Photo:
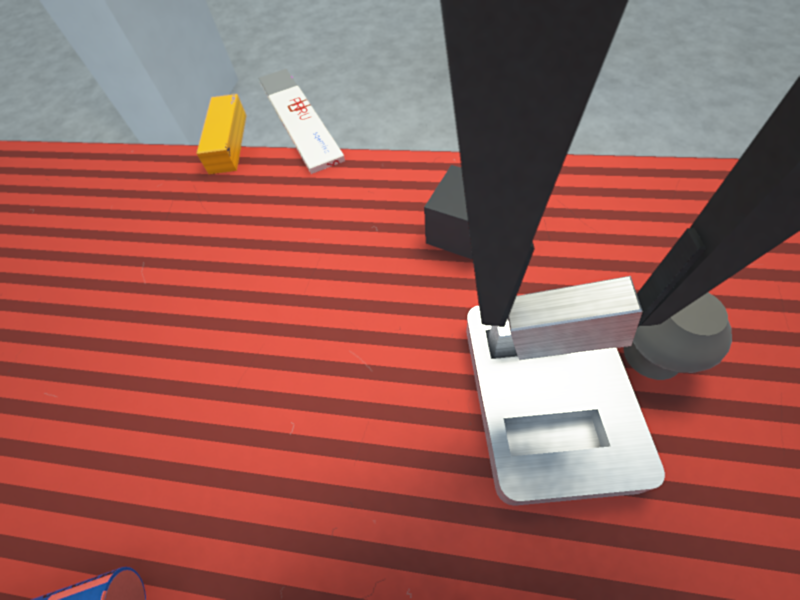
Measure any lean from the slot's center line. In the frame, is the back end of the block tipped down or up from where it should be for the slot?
down

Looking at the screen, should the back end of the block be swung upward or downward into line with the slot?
upward

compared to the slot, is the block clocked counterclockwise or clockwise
clockwise

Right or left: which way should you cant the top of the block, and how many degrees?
Right, 15 degrees

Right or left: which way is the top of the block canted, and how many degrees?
Left, 15 degrees

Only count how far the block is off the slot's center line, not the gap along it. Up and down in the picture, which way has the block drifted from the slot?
Up

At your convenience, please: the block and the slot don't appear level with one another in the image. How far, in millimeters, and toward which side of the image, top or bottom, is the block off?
Toward the top, 15.8 mm

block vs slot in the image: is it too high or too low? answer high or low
high

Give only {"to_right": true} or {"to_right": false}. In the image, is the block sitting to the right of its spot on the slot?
{"to_right": false}
